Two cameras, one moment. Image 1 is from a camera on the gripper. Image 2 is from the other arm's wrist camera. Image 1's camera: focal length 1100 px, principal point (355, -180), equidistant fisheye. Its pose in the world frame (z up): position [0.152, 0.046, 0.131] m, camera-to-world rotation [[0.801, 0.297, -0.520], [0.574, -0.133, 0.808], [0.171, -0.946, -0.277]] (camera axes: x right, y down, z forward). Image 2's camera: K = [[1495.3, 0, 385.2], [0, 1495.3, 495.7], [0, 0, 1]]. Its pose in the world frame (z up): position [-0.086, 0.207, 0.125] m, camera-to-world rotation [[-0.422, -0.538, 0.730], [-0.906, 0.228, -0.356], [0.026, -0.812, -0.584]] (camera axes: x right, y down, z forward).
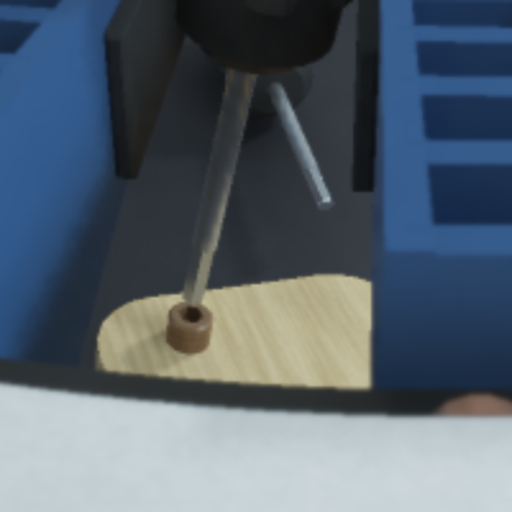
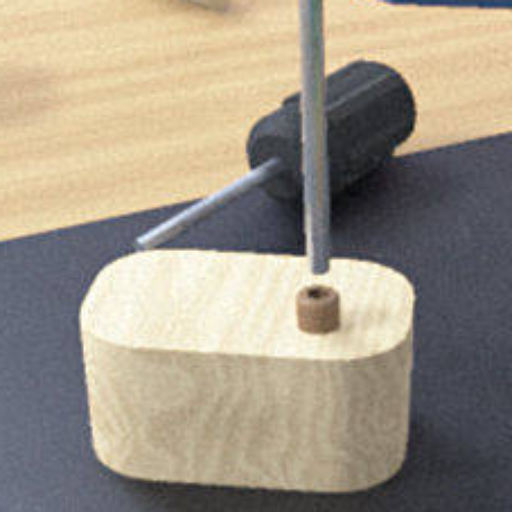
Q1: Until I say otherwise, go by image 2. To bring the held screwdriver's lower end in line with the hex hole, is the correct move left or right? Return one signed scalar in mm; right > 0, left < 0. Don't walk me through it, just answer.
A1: -0.2
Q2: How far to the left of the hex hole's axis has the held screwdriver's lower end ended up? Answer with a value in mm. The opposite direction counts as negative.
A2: -0.2
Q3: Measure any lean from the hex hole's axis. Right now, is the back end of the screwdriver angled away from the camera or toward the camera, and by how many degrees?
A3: Away from the camera, 4 degrees
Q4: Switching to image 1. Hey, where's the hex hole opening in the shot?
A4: (191, 314)
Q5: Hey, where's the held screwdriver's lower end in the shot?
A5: (192, 297)
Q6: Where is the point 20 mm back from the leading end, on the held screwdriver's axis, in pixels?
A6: (217, 186)
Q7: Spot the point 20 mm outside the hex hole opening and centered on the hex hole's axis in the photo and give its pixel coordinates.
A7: (206, 200)
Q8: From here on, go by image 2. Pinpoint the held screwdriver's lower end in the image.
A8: (319, 271)
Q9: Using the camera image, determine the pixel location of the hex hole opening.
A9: (318, 293)
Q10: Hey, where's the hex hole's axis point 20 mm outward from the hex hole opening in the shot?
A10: (318, 156)
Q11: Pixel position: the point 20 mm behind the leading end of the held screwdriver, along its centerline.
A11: (314, 128)
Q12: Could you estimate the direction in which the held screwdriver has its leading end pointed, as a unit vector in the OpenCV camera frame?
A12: [0.01, 0.85, 0.53]
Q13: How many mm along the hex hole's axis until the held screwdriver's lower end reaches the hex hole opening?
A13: 3.3 mm
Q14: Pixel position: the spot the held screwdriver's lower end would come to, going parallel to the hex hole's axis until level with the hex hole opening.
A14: (319, 293)
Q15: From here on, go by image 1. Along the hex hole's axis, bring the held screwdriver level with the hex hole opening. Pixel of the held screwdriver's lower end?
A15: (190, 314)
